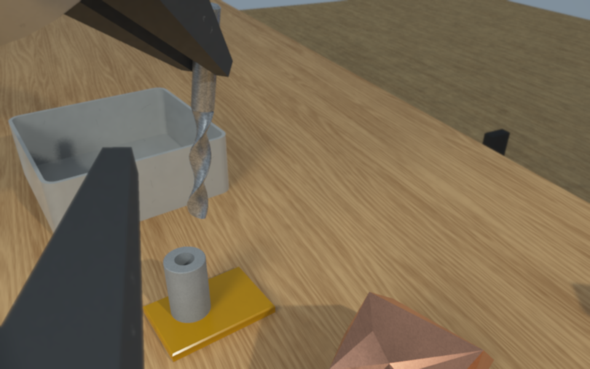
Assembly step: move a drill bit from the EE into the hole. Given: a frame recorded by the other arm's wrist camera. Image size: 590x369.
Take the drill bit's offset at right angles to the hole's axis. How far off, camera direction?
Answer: 4 mm too close to the camera.
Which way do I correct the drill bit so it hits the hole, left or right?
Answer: left
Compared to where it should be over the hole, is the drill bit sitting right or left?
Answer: right
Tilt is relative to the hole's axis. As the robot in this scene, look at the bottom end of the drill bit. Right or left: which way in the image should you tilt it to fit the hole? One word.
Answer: right
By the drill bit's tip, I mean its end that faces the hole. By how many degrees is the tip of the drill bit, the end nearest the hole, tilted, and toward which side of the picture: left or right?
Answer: 8° to the left
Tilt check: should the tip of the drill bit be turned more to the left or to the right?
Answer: right
